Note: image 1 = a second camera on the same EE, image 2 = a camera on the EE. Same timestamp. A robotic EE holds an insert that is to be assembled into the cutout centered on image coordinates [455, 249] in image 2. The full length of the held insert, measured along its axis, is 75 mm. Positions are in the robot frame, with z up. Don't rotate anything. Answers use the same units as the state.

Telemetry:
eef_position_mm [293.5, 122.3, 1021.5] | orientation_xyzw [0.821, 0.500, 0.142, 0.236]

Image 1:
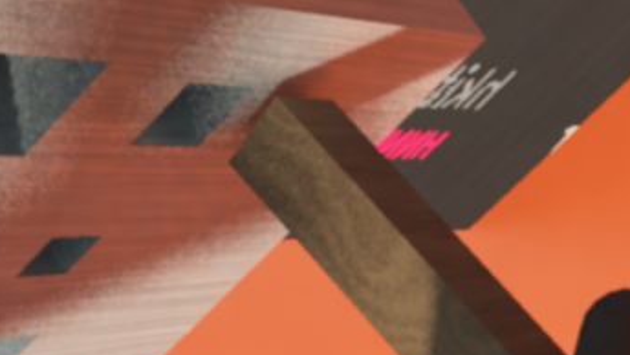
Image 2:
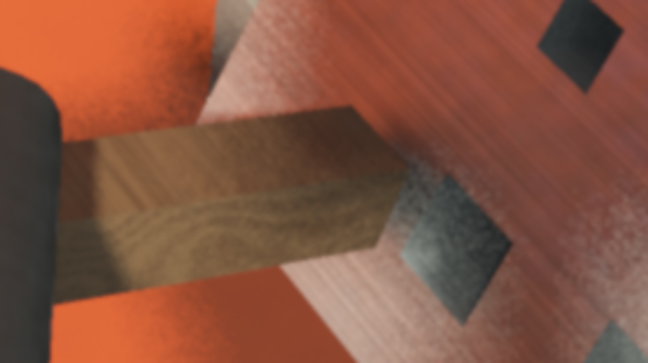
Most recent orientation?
[0.821, 0.500, 0.142, 0.236]
